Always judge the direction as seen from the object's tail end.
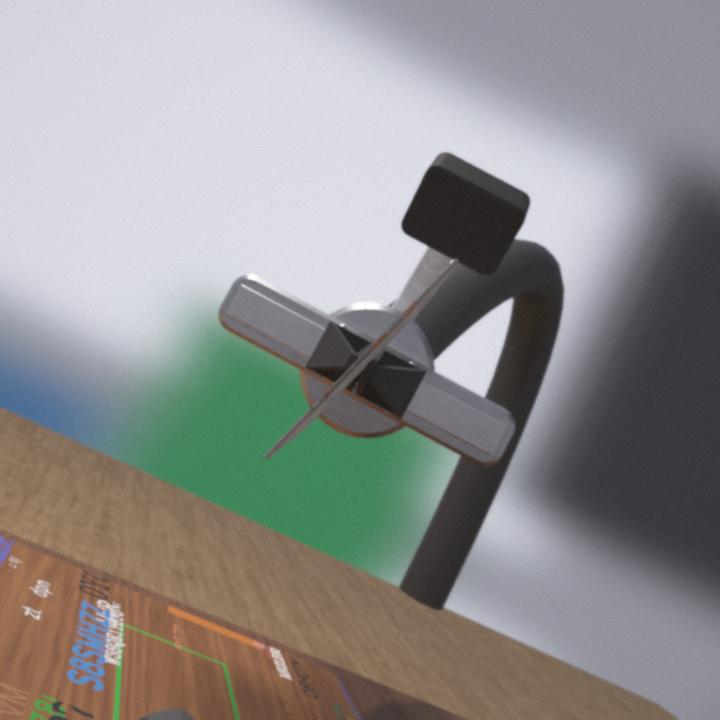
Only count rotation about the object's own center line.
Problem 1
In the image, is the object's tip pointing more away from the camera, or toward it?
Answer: Toward

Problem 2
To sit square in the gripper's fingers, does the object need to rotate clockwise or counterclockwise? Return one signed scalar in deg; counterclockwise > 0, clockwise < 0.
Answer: -16
